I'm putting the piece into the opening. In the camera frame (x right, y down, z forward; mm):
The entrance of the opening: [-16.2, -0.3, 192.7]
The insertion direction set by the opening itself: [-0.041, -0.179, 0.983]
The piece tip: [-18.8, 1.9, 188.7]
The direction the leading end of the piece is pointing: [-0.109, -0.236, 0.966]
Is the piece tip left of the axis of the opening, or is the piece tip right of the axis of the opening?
Left
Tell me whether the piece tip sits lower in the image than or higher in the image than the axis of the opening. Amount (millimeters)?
Lower, 1.4 mm
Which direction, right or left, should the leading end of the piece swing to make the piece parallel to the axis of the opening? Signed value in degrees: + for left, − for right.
-4
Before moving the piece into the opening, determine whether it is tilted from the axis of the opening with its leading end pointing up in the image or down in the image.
Up
